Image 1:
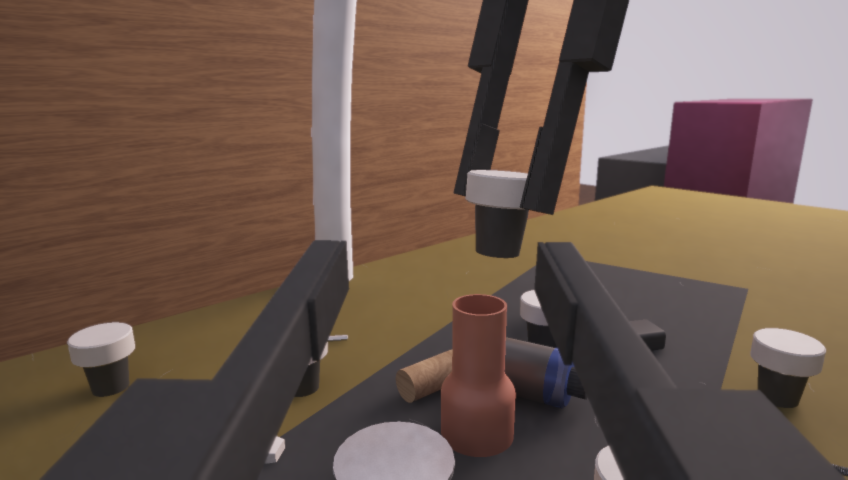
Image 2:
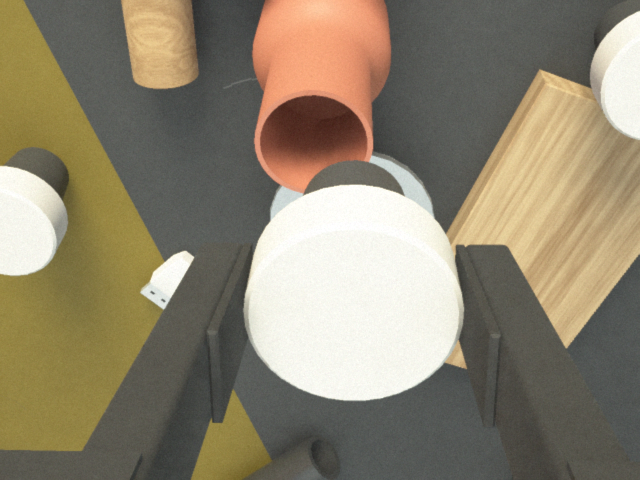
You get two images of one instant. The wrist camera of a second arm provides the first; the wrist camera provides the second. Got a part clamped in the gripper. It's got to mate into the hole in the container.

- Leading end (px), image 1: [497, 252]
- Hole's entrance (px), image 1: [479, 304]
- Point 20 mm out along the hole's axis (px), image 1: [480, 272]
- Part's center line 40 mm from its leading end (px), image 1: [504, 180]
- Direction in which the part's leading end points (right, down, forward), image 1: [-0.07, 0.97, 0.21]
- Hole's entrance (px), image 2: [313, 144]
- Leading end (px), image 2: [353, 207]
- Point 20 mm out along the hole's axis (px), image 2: [309, 184]
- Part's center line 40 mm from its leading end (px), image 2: [353, 309]
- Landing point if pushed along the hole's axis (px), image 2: [354, 137]
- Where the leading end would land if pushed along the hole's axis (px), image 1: [495, 309]

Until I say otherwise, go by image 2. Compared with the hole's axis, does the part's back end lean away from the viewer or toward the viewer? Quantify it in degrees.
Toward, 6 deg

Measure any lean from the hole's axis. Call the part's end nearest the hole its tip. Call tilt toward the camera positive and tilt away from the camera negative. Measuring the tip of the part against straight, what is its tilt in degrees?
-6°

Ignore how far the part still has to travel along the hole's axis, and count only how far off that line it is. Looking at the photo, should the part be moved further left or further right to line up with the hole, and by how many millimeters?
Further left, 10.7 mm

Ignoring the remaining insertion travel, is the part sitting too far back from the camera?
No.

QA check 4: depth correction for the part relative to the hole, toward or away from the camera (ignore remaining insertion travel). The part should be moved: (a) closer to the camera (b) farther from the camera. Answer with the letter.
b
